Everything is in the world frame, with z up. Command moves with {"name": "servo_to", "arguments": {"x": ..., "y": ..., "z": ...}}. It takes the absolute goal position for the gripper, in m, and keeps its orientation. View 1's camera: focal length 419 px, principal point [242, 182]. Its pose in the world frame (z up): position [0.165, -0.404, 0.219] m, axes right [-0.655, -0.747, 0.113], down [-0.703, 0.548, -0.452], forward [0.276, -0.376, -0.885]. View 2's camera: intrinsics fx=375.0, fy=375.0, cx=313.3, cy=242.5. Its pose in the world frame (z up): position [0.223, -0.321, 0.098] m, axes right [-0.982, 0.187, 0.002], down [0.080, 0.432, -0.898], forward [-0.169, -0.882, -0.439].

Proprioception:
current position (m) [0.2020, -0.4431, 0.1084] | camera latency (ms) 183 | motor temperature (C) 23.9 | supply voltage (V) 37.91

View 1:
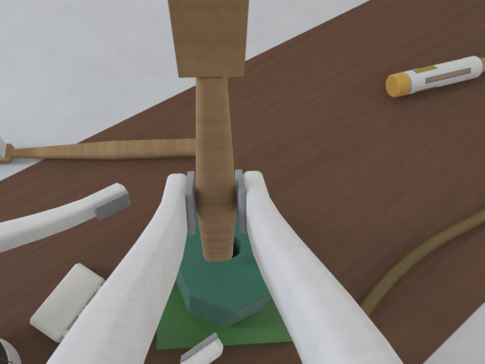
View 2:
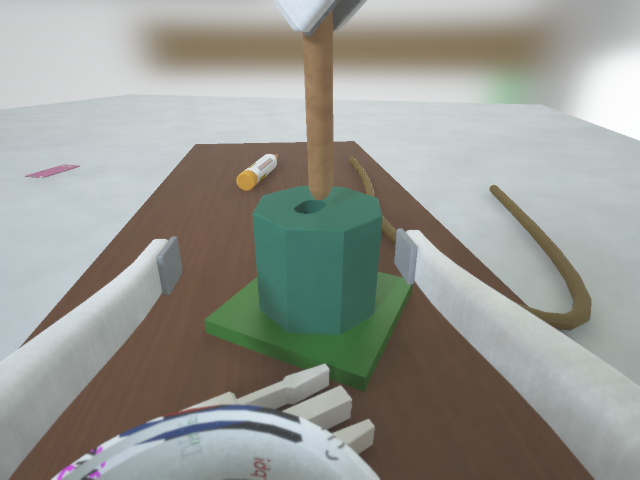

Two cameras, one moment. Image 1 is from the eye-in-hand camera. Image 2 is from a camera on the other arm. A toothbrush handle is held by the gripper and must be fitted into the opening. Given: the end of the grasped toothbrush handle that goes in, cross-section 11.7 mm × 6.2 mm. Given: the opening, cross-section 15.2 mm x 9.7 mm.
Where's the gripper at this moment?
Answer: [0.2020, -0.4431, 0.1084]
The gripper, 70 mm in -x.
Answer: {"name": "servo_to", "arguments": {"x": 0.1320, "y": -0.4431, "z": 0.1084}}
